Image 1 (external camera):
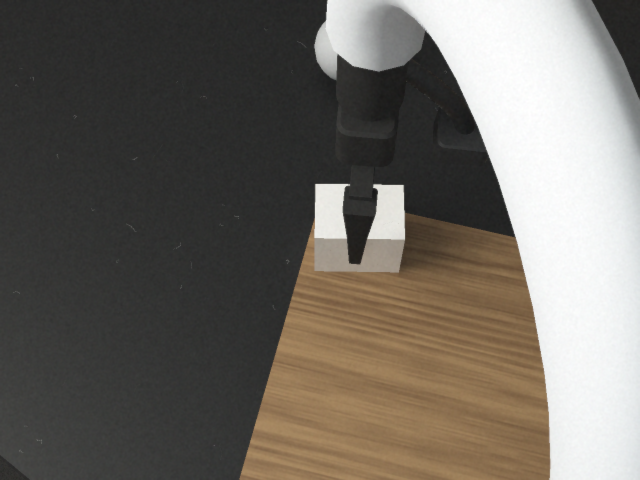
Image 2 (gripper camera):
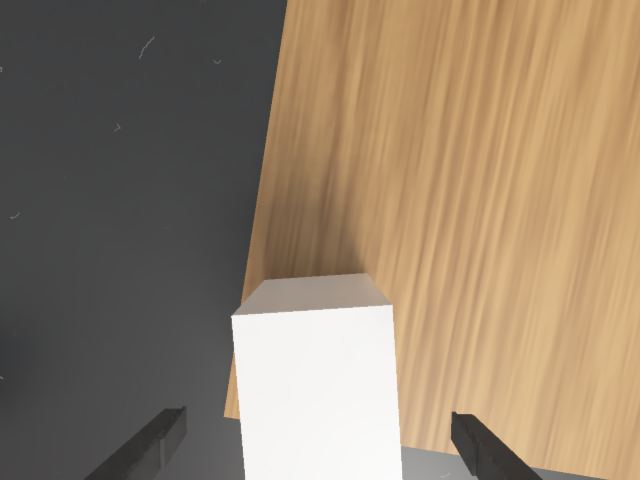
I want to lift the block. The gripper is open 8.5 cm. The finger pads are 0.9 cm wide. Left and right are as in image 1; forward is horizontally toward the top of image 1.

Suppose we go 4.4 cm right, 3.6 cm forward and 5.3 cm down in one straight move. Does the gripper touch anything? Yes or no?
Yes
